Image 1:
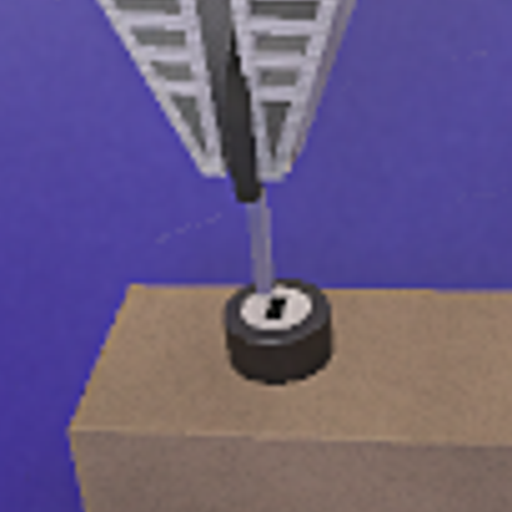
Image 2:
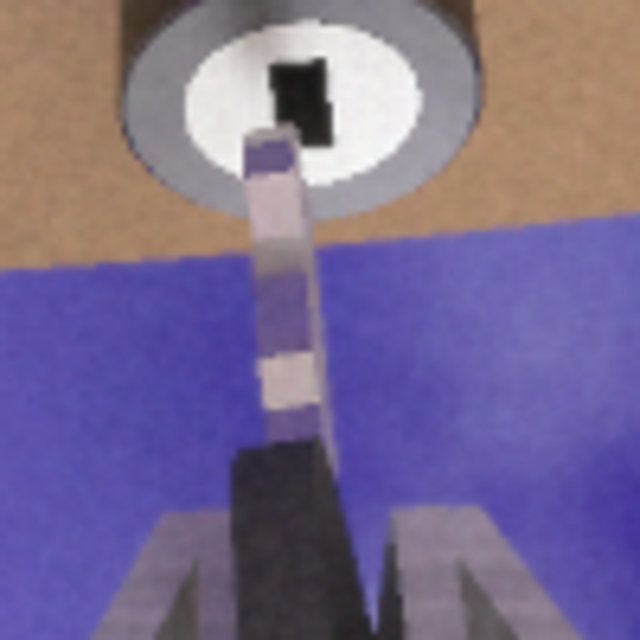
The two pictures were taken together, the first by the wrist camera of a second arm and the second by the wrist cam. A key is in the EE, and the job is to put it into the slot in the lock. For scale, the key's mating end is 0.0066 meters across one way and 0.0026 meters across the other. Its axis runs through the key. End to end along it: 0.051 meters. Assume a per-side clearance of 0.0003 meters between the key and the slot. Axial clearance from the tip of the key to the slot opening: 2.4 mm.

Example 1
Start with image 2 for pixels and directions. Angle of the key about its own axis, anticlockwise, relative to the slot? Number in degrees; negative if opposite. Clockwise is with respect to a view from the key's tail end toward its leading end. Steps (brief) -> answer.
Across its leading end, its midline runs from (248, 142) to (297, 134)
Matched to the slot, that would run from (248, 141) to (297, 136)
So it's rolled about 5° anticlockwise
So: 5
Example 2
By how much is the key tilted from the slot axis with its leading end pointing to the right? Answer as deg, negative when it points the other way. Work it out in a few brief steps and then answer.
Leading end at (273, 138)
30 mm back along its center line: (314, 609)
If it were straight, that would be at (296, 601)
The difference has a component of 18.0 px to the right
At about 22.0 px/mm, that's 18.0 / 22.0 = 0.8 mm
Its tail end leans asin(0.8 / 30) = 2° that way, so its leading end points to the left
So: -2
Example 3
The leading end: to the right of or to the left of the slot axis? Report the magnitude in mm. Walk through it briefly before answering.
Leading end at (273, 138), slot at (301, 105)
Gap along the axis ≈ 2.4 mm
Pushed straight in, it lands at (271, 106)
Its miss has a component of 30.3 px to the left
Scale that way ≈ 18.72 px/mm
Offset = 30.3 / 18.72 = 1.6 mm
So: 1.6 mm left
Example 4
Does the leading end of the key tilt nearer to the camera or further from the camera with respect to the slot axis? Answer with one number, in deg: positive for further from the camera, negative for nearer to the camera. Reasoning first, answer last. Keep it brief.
Leading end at (273, 138)
30 mm back along its center line: (314, 609)
If it were straight, that would be at (296, 601)
The difference has a component of 8.7 px further from the camera
At about 11.88 px/mm, that's 8.7 / 11.88 = 0.7 mm
Its tail end leans asin(0.7 / 30) = 1° that way, so its leading end points nearer to the camera
So: -1
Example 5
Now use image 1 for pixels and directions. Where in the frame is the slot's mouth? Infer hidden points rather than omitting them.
(276, 308)
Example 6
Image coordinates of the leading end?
(266, 296)
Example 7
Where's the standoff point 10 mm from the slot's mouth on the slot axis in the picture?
(270, 262)
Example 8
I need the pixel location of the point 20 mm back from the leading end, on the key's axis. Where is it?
(256, 204)
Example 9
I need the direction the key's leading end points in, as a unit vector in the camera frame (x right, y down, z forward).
[0.07, 0.86, 0.50]
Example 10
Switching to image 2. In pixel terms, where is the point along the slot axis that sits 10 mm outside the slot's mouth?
(310, 244)
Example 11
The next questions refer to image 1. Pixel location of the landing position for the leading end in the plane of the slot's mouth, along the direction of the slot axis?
(267, 307)
